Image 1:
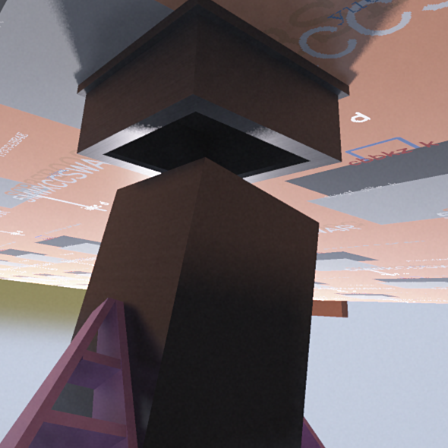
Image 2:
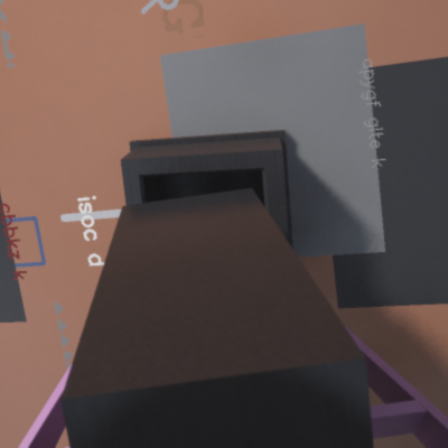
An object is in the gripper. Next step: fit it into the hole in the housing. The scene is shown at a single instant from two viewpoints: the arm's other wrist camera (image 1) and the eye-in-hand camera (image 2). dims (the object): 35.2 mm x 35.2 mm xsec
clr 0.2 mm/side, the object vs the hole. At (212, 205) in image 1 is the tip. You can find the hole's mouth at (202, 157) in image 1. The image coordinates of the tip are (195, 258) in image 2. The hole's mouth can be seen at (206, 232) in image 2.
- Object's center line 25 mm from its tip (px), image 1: (191, 309)
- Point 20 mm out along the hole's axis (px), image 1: (198, 235)
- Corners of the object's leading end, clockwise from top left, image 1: (117, 189), (205, 157), (319, 222), (216, 237)
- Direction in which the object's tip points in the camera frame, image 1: [0.24, -0.87, 0.43]
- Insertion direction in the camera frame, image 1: [0.09, -0.94, 0.34]
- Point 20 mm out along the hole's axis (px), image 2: (198, 262)
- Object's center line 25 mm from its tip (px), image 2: (202, 306)
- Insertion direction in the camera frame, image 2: [0.17, -0.16, 0.97]
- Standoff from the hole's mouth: 12.4 mm
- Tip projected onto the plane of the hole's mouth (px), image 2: (200, 240)
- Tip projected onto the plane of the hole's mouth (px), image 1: (214, 157)
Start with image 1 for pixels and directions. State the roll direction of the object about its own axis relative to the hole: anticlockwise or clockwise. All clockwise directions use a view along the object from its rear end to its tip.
Anticlockwise
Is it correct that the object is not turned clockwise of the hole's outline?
Yes
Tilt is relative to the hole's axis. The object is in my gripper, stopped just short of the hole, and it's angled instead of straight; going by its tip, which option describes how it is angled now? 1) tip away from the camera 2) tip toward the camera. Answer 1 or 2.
1
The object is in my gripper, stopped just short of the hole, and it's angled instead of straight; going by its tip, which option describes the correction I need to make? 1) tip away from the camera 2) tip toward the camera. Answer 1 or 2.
2
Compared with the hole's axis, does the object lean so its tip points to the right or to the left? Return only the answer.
Right
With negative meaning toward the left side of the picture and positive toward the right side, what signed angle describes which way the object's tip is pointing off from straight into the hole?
+8°
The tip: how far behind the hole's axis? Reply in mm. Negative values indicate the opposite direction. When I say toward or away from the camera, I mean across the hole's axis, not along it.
-0.6
